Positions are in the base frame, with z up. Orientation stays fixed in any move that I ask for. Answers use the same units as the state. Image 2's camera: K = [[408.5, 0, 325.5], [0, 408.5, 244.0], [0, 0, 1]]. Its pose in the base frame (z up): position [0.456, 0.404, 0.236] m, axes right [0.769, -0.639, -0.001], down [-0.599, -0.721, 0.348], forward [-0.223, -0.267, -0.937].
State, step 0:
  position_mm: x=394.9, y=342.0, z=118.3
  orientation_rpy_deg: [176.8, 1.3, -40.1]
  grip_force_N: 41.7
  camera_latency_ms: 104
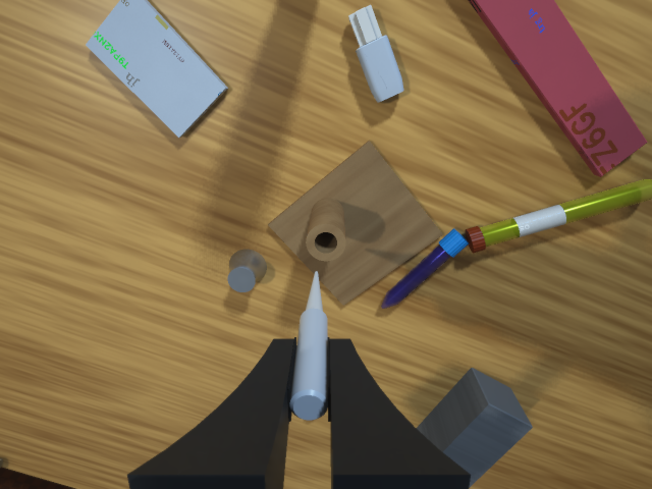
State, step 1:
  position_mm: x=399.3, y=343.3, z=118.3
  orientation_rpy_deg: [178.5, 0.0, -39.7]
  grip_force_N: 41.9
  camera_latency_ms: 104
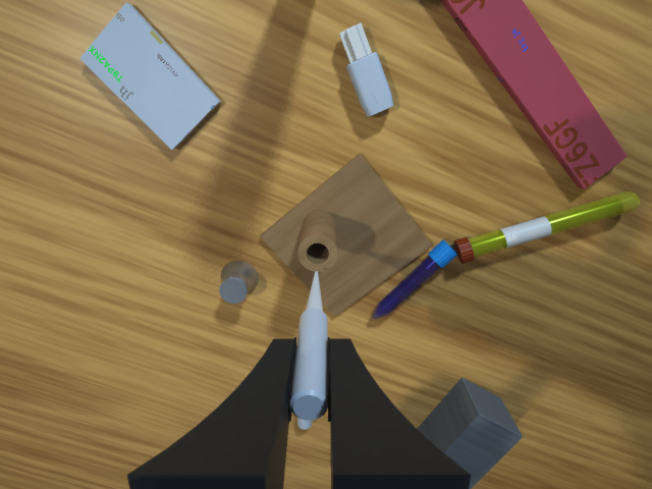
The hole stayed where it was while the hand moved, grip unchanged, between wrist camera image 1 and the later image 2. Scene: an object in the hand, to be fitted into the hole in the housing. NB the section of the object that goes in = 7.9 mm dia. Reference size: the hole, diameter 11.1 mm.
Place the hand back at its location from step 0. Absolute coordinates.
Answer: x=394.9, y=342.0, z=118.3
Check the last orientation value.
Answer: [178.5, 0.0, -39.7]
